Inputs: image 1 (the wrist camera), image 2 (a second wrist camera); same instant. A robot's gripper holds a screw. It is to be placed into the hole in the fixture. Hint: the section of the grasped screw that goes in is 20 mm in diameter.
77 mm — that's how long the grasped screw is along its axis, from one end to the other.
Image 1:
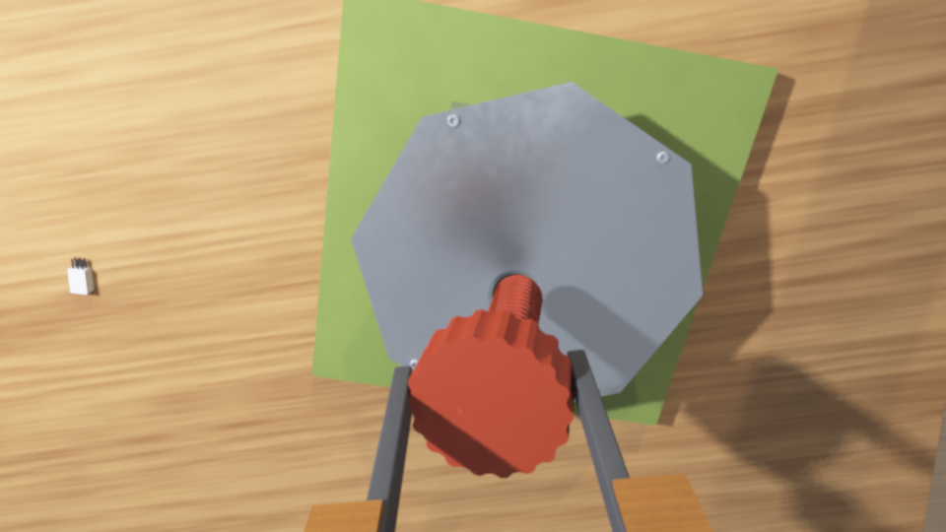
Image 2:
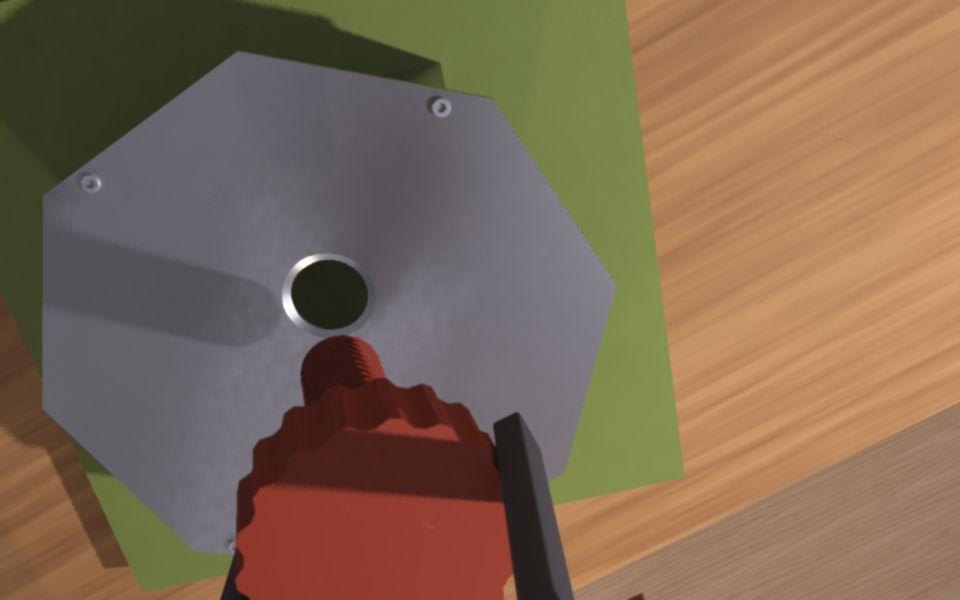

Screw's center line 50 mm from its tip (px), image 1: [501, 360]
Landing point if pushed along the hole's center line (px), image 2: [346, 328]
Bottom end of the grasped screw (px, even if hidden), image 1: [518, 296]
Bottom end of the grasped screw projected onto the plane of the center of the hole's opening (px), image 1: [514, 274]
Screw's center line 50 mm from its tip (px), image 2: [365, 471]
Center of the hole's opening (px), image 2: [329, 296]
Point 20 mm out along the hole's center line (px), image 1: [518, 314]
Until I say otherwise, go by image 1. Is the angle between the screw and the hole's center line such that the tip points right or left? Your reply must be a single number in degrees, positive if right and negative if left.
11.1
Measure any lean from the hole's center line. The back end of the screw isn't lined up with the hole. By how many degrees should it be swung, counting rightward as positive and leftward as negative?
+11.1°
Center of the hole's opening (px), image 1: [514, 295]
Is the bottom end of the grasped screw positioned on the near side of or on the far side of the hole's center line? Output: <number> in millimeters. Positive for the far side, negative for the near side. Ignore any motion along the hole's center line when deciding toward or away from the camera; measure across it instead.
-10.2
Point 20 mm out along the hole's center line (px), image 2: [322, 329]
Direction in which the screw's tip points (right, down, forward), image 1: [0.19, -0.37, 0.91]
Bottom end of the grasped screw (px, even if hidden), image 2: [340, 371]
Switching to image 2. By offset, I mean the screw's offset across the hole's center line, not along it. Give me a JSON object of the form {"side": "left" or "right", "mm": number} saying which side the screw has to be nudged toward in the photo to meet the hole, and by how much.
{"side": "left", "mm": 6.0}
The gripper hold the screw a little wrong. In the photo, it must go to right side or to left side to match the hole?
Left side
